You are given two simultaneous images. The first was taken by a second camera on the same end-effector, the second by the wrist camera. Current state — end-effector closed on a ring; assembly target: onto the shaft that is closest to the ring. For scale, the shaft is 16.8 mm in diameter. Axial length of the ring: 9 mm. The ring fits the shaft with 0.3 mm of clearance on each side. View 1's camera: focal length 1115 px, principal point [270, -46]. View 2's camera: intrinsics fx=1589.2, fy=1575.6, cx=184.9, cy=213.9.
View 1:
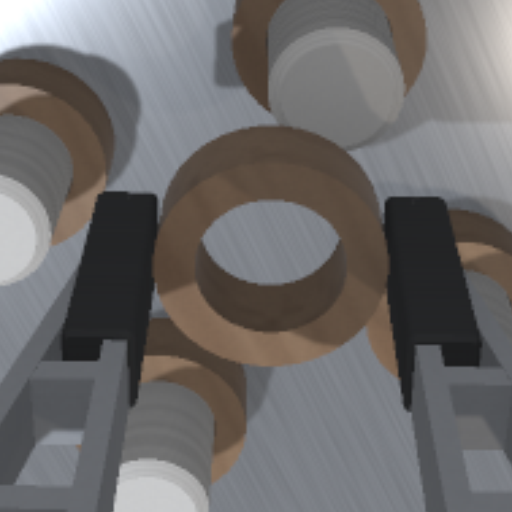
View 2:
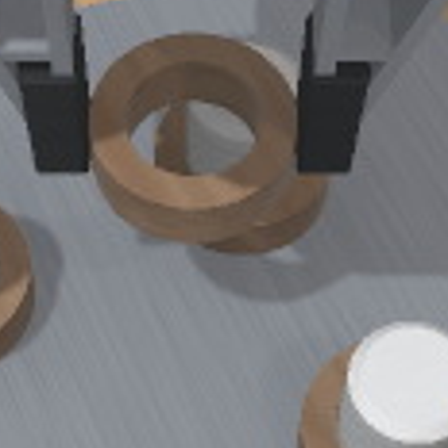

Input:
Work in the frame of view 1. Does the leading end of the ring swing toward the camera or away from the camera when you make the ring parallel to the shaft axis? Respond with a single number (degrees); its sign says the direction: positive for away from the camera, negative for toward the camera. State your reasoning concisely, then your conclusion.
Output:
Leading end at [270, 223]
10 mm back along its center line: [270, 270]
If it were straight, that would be at [270, 270]
The difference has a component of 0.1 px toward the camera
At about 7.66 px/mm, that's 0.1 / 7.66 = 0.0 mm
Its back end leans asin(0.0 / 10) = 0° that way
Answer: 0
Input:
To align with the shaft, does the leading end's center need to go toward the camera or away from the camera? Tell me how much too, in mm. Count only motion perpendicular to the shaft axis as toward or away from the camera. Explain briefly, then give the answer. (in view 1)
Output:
View 1: leading end at [270, 223], shaft at [336, 96]
View 2: leading end at [192, 156], shaft at [248, 84]
Let g be the gap along the axis, d the offset away from view 1's camera, and s the offset to the right in view 1
s ≈ -9.0 mm
In view 1 it looks 14.1 mm out along the axis: 0.43 g + 0.9 d + 0.07 s = 14.1
In view 2 it looks -9.9 mm out along the axis: 0.55 g - 0.82 d + 0.13 s = -9.9
Solving: g = 5.0 mm, d = 14.0 mm
Answer: 14.0 mm toward
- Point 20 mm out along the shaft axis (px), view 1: [348, 177]
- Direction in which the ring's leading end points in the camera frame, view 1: [0.00, -0.30, 0.95]
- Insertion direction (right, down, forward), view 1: [0.00, -0.30, 0.95]
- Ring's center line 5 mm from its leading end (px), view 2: [192, 136]
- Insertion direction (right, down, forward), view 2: [0.00, 0.48, 0.88]
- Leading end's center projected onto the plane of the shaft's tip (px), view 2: [192, 174]
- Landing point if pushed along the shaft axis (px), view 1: [270, 202]
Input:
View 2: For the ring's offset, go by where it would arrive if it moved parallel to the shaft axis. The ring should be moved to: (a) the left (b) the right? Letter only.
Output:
b
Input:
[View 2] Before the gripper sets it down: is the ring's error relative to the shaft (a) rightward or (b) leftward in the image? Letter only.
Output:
b
